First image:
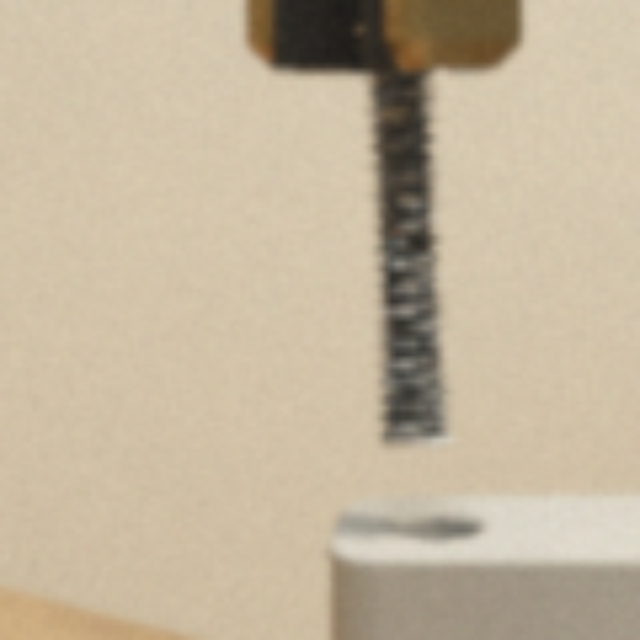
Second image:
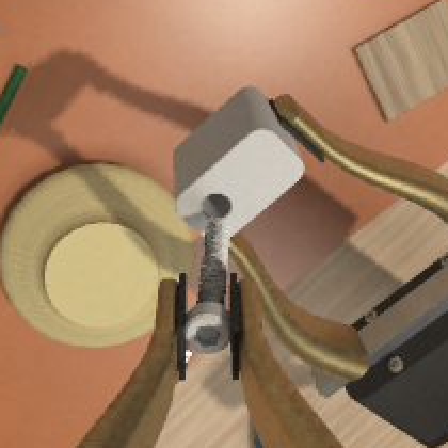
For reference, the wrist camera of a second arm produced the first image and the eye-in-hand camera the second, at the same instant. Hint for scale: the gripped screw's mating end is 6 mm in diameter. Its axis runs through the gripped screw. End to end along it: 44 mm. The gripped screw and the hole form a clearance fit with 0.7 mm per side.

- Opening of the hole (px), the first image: [436, 525]
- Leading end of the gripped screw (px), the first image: [416, 444]
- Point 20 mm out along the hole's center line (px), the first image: [433, 282]
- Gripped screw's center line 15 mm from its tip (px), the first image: [407, 255]
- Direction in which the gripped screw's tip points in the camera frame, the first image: [0.04, 0.99, 0.13]
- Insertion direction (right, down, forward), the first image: [0.00, 0.97, 0.26]
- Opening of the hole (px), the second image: [216, 207]
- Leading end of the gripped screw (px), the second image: [217, 229]
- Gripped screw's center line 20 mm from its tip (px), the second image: [213, 271]
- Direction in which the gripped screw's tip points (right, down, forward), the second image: [0.04, -0.40, 0.92]
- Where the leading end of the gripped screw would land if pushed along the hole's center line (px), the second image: [215, 214]
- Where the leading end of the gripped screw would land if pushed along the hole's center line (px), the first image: [417, 531]

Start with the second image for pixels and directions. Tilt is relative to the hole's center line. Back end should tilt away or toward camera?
away

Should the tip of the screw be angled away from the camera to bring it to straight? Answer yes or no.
no

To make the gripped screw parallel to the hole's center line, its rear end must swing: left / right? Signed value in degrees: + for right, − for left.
6

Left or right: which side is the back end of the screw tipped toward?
Left

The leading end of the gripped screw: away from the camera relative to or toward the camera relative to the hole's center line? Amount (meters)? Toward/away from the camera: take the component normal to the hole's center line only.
0.002 m away

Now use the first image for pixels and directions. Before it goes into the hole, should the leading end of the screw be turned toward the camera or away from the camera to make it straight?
away

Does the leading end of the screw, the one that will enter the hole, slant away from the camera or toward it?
toward
